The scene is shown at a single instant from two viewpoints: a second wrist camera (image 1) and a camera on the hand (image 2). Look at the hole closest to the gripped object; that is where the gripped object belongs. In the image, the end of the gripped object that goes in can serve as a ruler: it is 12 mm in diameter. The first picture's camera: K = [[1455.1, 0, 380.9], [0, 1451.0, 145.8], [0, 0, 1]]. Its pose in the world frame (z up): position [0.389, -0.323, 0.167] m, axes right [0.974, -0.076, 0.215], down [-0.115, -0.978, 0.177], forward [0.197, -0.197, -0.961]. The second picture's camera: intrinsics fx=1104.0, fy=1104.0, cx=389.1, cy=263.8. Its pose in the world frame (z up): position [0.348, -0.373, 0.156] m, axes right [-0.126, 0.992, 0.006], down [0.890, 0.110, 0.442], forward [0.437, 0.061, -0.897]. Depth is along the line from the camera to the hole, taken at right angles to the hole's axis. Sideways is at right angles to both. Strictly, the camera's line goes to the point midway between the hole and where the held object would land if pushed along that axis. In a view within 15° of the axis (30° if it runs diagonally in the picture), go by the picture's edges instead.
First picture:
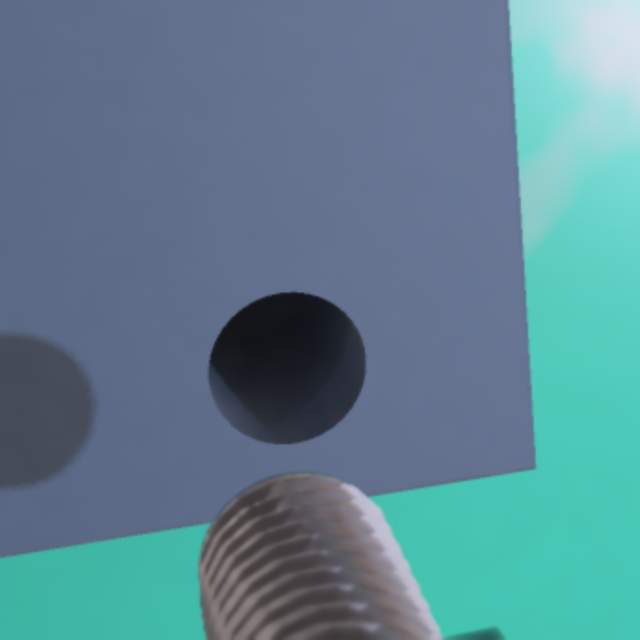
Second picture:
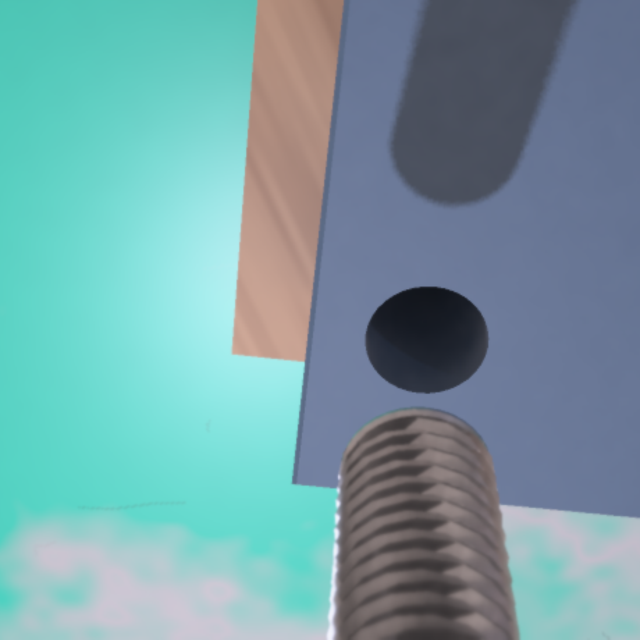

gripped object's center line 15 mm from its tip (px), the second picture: (422, 607)
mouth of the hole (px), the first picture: (288, 368)
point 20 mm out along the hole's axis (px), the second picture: (435, 461)
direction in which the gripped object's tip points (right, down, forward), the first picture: [-0.20, -0.18, 0.96]
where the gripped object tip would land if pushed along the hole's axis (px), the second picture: (408, 303)
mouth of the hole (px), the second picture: (426, 341)

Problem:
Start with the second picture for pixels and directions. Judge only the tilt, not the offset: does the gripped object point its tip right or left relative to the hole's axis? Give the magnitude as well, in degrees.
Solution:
0°
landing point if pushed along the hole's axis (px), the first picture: (240, 405)

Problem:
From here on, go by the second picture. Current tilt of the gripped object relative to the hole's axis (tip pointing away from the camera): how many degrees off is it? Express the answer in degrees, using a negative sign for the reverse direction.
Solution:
+1
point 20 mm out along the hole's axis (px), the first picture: (335, 469)
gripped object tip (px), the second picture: (416, 468)

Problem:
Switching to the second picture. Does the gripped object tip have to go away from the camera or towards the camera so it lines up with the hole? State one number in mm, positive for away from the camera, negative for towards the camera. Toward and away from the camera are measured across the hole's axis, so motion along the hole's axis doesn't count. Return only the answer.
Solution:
+4.3
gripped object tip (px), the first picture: (294, 560)

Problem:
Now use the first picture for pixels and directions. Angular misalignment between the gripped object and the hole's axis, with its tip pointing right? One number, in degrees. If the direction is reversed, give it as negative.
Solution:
+1

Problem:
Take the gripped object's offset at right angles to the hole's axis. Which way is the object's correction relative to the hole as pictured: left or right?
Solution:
Right
